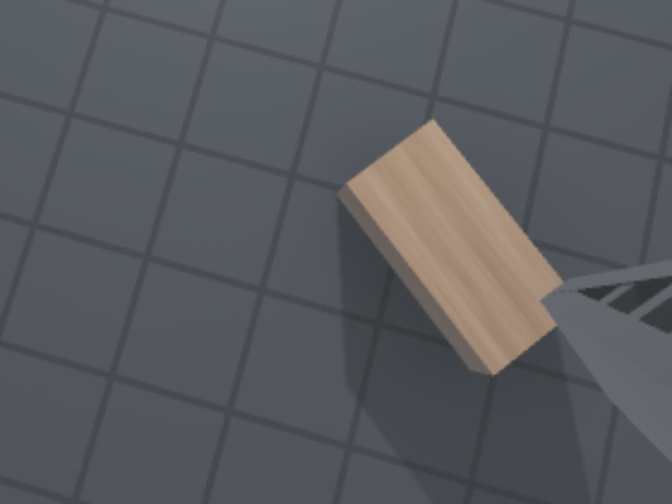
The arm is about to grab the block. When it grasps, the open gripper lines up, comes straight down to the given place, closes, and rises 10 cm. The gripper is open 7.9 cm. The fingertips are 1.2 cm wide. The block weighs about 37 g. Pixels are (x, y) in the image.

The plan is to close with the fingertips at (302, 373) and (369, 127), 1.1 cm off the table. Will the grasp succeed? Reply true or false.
false
